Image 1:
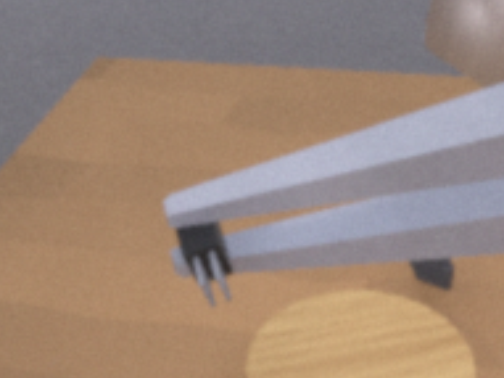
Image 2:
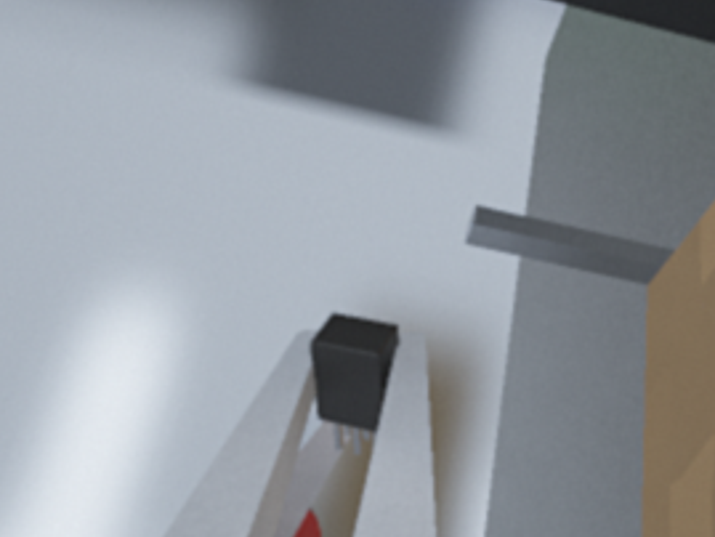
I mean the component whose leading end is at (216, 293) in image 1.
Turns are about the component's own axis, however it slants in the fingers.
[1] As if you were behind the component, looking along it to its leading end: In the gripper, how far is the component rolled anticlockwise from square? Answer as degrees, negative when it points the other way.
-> -14.5

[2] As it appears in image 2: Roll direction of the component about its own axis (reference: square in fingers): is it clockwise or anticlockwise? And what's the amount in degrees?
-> 14.5° clockwise

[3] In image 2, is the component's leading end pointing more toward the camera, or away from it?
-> Away
